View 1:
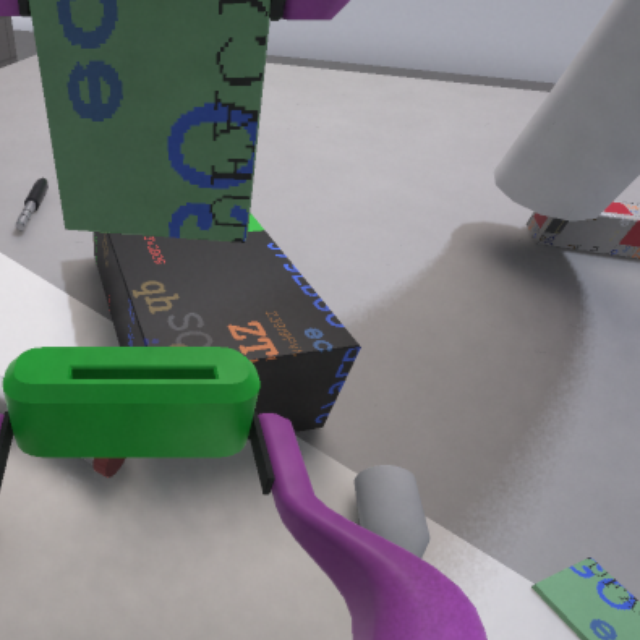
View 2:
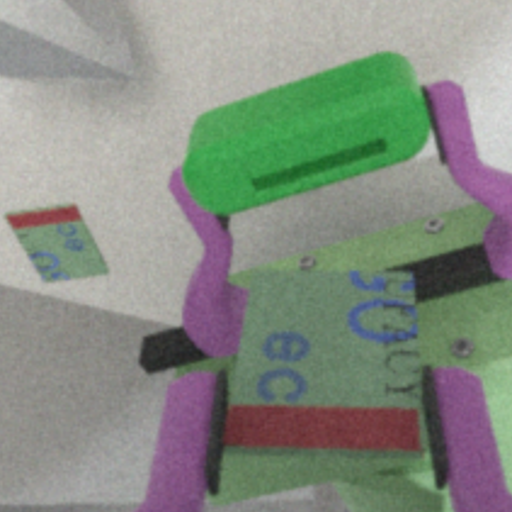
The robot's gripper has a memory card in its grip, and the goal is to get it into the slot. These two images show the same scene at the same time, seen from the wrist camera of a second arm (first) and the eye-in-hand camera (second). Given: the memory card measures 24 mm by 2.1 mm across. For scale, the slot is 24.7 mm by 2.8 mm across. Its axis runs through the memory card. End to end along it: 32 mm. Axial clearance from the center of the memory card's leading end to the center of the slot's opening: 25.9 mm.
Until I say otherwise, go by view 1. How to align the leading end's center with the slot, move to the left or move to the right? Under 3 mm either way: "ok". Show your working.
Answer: Leading end at [152, 233], slot at [142, 371]
Gap along the axis ≈ 25.9 mm
Pushed straight in, it lands at [147, 383]
Its miss has a component of 5.2 px to the right
Scale that way ≈ 5.93 px/mm
Offset = 5.2 / 5.93 = 0.9 mm
=> ok
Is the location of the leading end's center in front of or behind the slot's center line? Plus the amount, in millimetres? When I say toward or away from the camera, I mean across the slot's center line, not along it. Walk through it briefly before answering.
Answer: View 1: leading end at [152, 233], slot at [142, 371]
View 2: leading end at [332, 275], slot at [318, 167]
Let g be the gap along the axis, d the offset away from view 1's camera, and s the offset to the right in view 1
s ≈ 0.9 mm
In view 1 it looks 18.0 mm out along the axis: 0.77 g + 0.63 d = 18.0
In view 2 it looks 15.9 mm out along the axis: 0.52 g - 0.82 d - 0.23 s = 15.9
Solving: g = 26.0 mm, d = -3.2 mm
=> 3.2 mm in front
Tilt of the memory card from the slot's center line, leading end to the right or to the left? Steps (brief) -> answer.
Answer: Leading end at [152, 233]
20 mm back along its center line: [146, 42]
If it were straight, that would be at [158, 42]
The difference has a component of 12.4 px to the left
At about 9.84 px/mm, that's 12.4 / 9.84 = 1.3 mm
Its back end leans asin(1.3 / 20) = 4° that way, so its leading end points to the right
=> right
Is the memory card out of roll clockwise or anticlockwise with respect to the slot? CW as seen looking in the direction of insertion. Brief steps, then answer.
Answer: Across its leading end, its midline runs from [68, 227] to [246, 240]
Matched to the slot, that would run from [60, 238] to [245, 227]
So it's rolled about 18° clockwise
=> clockwise
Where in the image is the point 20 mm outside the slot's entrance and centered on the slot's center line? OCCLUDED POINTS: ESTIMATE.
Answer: [145, 263]
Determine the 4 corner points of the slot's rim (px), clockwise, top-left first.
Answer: [71, 366], [214, 366], [216, 377], [70, 377]
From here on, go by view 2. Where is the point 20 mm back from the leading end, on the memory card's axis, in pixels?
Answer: [327, 375]
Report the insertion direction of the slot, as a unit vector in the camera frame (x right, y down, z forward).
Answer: [-0.03, -0.68, 0.73]
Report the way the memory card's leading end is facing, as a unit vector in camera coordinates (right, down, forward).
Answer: [0.03, -0.69, 0.72]
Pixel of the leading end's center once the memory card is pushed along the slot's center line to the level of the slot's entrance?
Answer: [328, 181]
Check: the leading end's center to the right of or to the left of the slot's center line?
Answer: right
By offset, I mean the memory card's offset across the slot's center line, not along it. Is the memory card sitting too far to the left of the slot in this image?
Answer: No
